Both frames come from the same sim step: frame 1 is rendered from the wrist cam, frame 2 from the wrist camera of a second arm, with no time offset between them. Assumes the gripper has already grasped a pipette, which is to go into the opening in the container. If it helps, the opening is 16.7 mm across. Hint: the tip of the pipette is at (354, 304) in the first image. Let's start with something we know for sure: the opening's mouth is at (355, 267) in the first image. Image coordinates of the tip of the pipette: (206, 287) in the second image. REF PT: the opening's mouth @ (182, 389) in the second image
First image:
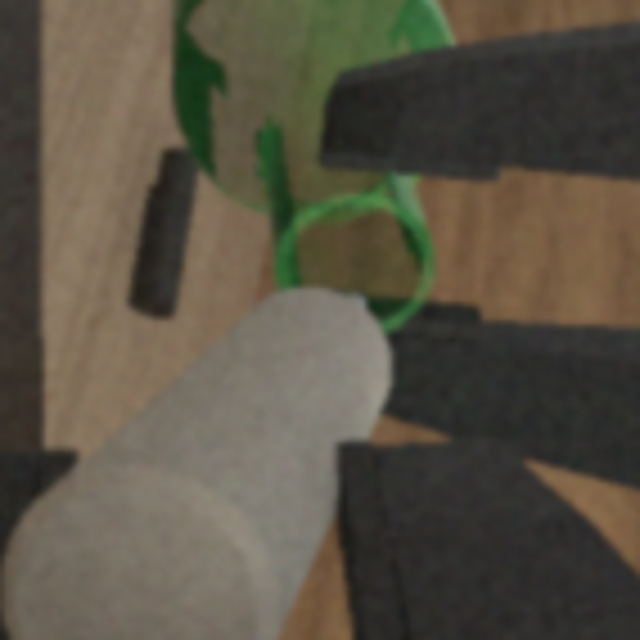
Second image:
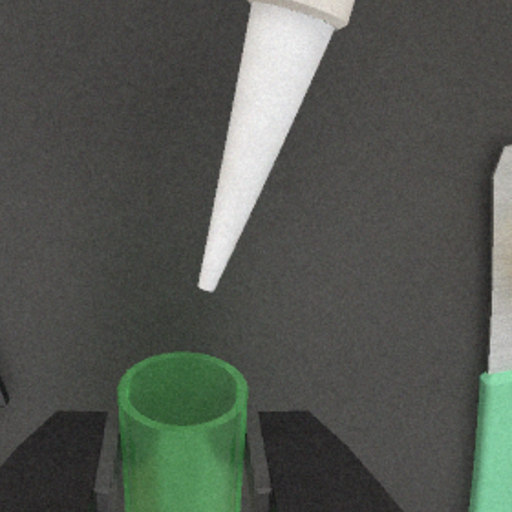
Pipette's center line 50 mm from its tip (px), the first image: (294, 387)
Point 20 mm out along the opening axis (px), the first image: (371, 343)
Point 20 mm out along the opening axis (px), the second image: (182, 274)
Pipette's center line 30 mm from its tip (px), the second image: (272, 82)
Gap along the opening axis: 16.7 mm
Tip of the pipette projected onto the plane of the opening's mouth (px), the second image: (204, 381)
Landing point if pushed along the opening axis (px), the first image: (341, 242)
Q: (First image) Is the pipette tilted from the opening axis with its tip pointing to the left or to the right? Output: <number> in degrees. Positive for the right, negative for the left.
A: 7
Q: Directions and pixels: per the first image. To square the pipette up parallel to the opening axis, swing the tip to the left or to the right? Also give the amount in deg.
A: Left, 7°
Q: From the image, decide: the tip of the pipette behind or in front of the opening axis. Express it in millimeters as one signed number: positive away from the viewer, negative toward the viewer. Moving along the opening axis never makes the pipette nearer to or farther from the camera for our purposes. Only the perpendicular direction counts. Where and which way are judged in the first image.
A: -3.6
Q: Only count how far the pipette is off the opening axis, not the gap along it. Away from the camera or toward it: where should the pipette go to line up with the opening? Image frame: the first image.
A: Away from it
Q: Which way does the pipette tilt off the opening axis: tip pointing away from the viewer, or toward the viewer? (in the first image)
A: Away
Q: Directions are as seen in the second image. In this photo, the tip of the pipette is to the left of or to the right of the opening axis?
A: Right
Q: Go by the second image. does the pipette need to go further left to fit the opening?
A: yes
